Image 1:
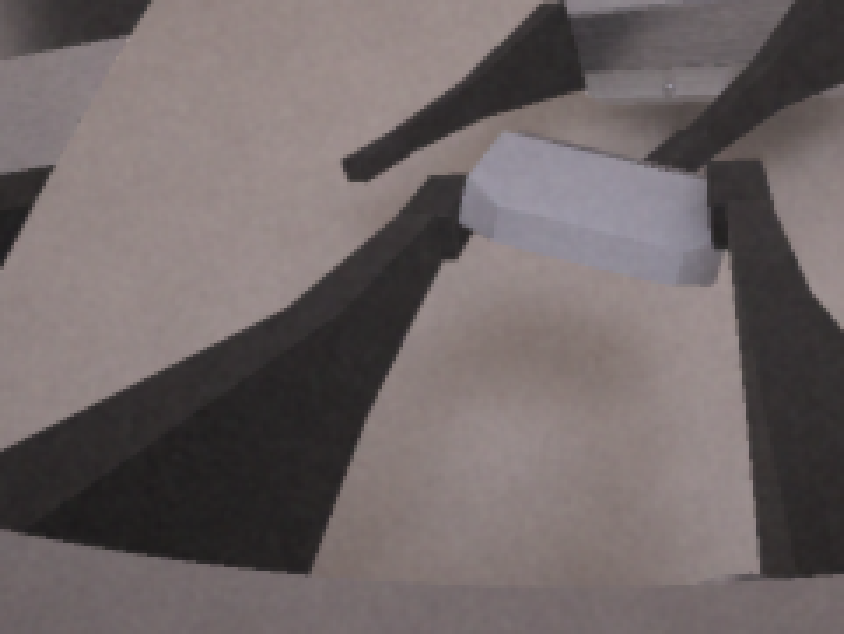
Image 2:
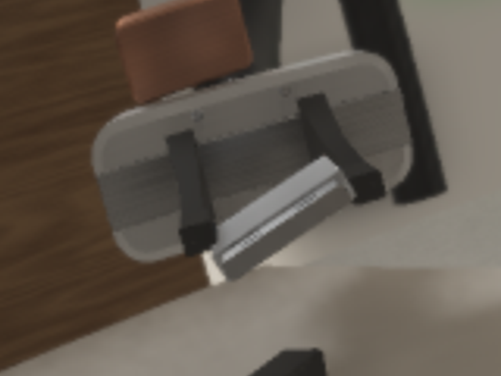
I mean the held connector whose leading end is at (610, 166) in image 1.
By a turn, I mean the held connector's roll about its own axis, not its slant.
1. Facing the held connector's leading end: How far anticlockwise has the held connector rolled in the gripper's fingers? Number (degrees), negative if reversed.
17
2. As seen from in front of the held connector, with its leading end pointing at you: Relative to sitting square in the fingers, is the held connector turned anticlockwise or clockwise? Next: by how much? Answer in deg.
anticlockwise, 17 deg
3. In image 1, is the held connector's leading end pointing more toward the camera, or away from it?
away
